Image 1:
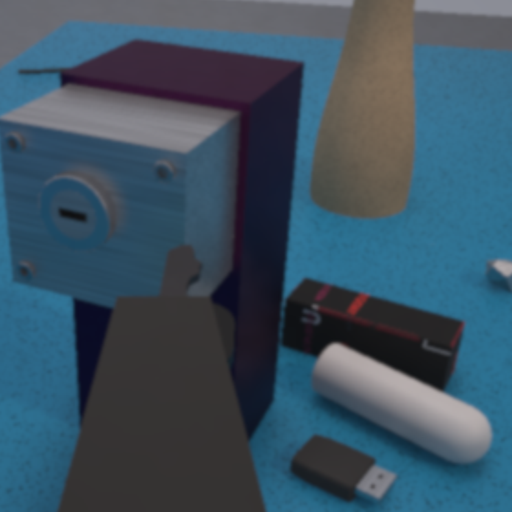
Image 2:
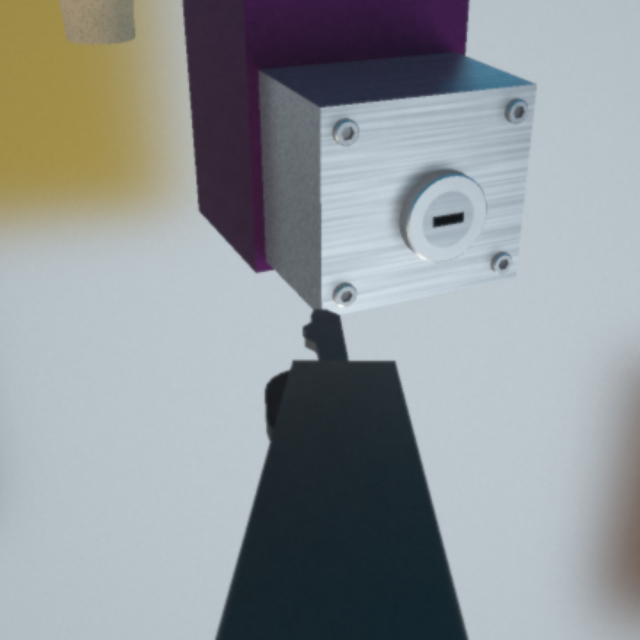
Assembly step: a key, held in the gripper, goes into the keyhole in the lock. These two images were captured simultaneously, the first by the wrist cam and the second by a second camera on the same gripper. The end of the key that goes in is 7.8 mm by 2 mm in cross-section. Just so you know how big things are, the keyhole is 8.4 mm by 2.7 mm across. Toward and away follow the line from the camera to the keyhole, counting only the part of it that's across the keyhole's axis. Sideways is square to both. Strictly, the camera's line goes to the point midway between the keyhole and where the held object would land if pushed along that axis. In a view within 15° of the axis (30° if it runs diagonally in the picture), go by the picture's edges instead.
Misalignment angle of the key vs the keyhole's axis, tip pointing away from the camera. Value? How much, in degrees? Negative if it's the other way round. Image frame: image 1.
+14
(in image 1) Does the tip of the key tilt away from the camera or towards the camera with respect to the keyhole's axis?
away
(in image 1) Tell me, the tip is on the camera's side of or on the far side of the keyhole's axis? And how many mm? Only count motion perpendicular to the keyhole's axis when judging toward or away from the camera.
camera's side, 34 mm
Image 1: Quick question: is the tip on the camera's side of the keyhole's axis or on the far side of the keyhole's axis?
camera's side
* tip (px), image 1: (186, 249)
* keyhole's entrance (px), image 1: (72, 215)
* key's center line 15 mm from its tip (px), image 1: (181, 282)
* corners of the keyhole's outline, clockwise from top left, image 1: (58, 207), (86, 213), (87, 222), (59, 216)
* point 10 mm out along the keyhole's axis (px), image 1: (52, 230)
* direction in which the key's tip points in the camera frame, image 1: [0.06, -0.51, 0.86]
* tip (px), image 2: (319, 313)
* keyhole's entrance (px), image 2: (448, 219)
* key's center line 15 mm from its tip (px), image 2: (325, 348)
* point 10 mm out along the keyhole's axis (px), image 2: (471, 235)
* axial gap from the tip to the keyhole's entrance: 17 mm
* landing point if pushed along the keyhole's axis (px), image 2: (286, 279)
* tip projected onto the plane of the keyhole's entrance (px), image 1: (216, 219)
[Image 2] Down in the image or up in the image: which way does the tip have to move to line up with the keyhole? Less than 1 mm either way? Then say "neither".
up
